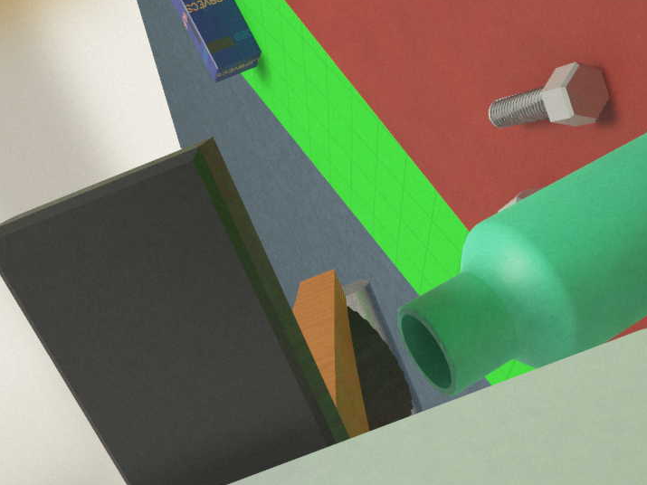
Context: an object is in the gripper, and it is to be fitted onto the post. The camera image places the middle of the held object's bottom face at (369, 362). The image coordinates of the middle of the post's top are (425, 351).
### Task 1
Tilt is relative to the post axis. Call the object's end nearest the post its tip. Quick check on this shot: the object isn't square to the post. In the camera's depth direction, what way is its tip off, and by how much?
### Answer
Away from the camera, 5°
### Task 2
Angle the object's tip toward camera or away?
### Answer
toward
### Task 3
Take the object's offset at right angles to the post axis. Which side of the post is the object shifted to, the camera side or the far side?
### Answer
The camera side, 1 mm.
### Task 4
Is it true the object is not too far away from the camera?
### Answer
Yes
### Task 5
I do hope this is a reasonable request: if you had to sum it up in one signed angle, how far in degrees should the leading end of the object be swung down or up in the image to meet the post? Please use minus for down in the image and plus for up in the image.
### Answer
-3°
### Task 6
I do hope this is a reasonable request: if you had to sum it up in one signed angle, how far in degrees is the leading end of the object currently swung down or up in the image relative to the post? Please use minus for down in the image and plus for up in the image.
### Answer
+3°
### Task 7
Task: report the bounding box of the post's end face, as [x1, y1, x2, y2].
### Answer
[396, 306, 457, 396]
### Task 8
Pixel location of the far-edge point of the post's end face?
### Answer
(411, 359)
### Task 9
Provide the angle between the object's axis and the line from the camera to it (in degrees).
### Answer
70°
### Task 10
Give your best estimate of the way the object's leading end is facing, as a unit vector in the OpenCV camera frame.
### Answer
[0.78, -0.48, 0.40]
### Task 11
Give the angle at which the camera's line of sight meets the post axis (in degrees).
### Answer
71°
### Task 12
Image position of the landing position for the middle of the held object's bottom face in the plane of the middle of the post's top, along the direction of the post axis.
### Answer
(417, 334)
